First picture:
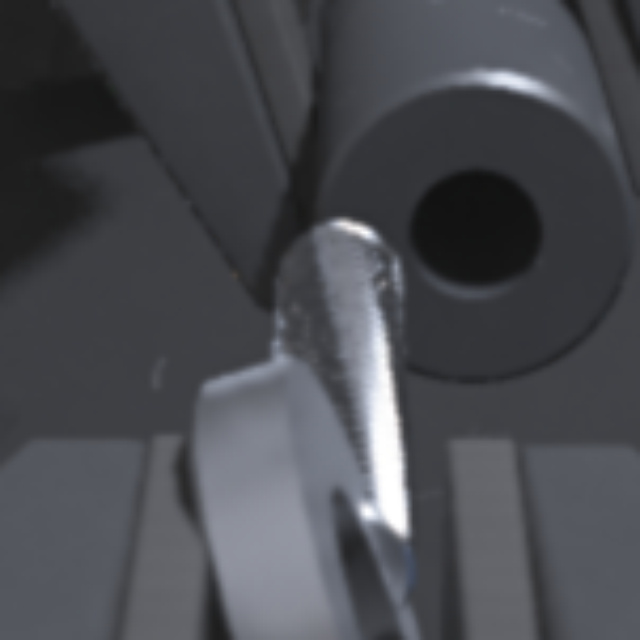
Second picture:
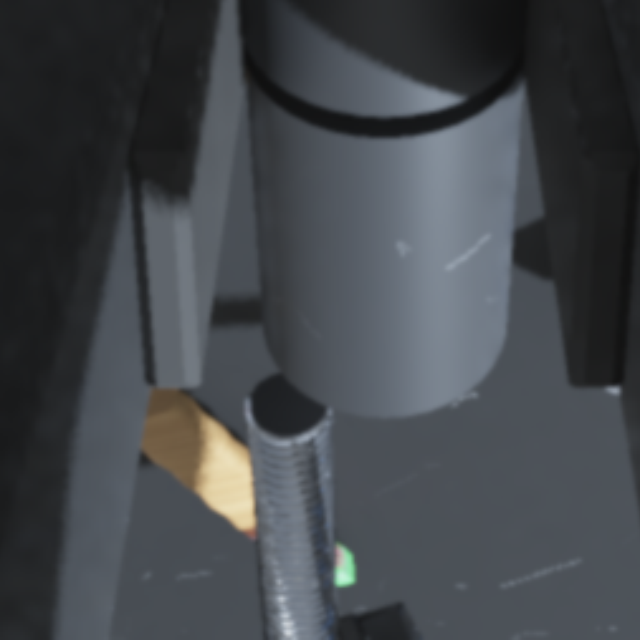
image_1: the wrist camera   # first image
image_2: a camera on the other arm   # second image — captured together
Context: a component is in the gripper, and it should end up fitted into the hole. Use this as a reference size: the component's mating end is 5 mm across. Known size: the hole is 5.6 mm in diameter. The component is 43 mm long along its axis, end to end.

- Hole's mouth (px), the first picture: [475, 234]
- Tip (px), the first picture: [339, 279]
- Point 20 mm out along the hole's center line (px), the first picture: [498, 411]
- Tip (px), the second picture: [288, 404]
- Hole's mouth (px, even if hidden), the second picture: [384, 321]
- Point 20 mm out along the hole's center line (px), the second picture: [384, 528]
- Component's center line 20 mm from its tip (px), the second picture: [299, 597]
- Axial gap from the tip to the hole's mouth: 5 mm
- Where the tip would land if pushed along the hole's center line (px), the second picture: [285, 345]
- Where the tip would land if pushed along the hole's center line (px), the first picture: [339, 239]
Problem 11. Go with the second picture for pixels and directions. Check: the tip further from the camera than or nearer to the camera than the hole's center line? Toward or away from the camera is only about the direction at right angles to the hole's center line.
Nearer
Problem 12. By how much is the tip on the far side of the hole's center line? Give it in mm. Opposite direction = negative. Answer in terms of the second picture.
-1
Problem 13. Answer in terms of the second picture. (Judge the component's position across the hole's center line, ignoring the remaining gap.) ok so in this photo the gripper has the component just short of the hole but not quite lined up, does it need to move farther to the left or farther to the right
farther to the right
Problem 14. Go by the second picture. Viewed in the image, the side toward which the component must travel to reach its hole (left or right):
Right
